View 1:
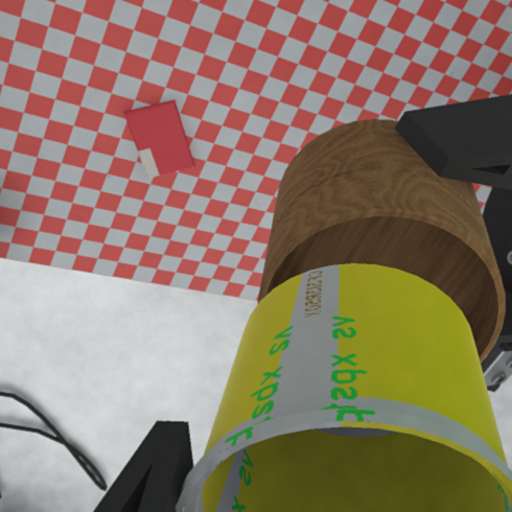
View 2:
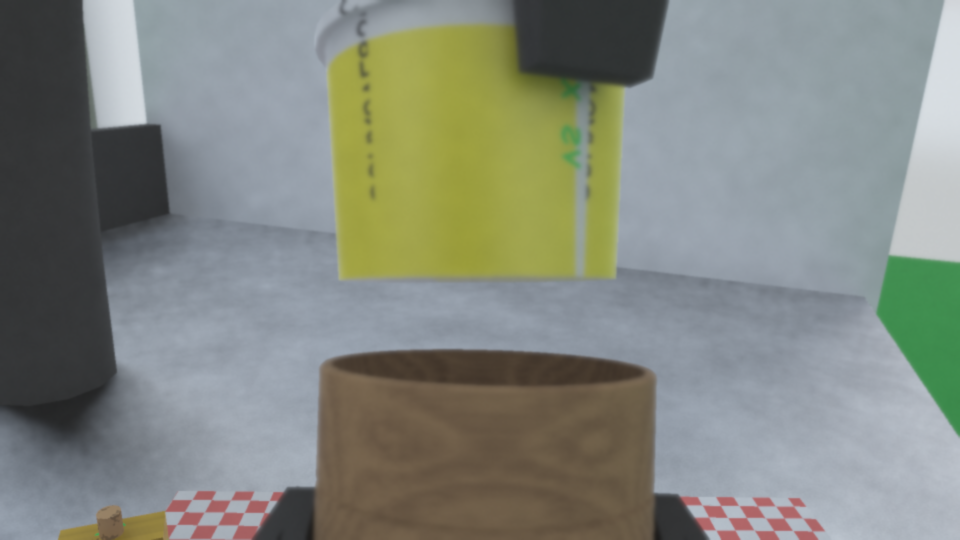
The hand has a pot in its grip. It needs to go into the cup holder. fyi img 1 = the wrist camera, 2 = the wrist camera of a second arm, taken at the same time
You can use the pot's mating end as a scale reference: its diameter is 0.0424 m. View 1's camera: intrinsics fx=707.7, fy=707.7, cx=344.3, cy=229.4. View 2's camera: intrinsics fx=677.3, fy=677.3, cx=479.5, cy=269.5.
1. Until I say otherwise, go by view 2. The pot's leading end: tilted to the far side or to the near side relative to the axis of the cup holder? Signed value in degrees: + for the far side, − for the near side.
-1

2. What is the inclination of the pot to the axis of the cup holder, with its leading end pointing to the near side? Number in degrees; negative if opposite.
+1

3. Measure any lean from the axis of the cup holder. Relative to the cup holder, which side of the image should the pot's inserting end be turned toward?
Left

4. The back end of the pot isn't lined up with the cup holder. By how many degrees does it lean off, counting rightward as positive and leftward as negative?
-2°

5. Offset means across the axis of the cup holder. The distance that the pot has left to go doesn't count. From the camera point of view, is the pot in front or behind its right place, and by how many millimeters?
Behind, 4.3 mm

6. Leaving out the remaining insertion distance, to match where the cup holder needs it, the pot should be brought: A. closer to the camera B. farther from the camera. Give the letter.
A
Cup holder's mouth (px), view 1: (381, 316)
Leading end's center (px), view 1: (357, 357)
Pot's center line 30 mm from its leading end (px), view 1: (353, 501)
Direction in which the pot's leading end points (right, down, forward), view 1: [0.03, -0.55, 0.84]
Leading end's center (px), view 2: (477, 280)
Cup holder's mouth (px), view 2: (487, 364)
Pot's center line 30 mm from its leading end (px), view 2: (476, 90)
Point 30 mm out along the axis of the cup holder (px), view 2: (493, 164)
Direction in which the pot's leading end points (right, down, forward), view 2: [0.01, 1.00, -0.04]
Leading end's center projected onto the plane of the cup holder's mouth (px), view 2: (475, 360)
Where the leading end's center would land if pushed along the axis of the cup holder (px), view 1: (357, 314)
